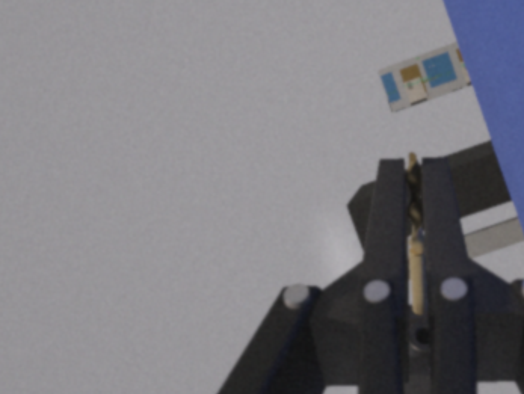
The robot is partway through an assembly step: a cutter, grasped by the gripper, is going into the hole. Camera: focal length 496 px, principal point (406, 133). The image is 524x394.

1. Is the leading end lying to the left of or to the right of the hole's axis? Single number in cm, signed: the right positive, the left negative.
-0.12
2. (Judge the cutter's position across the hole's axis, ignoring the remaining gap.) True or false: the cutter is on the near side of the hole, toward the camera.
False
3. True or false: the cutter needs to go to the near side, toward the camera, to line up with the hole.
True
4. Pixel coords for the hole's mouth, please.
(425, 334)
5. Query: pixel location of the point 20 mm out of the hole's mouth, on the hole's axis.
(423, 295)
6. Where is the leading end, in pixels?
(420, 309)
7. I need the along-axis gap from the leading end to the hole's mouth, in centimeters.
0.97 cm
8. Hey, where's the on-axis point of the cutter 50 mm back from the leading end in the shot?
(414, 190)
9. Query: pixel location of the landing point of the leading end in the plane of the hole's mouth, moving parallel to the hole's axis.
(421, 327)
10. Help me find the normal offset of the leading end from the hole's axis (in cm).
0.31 cm
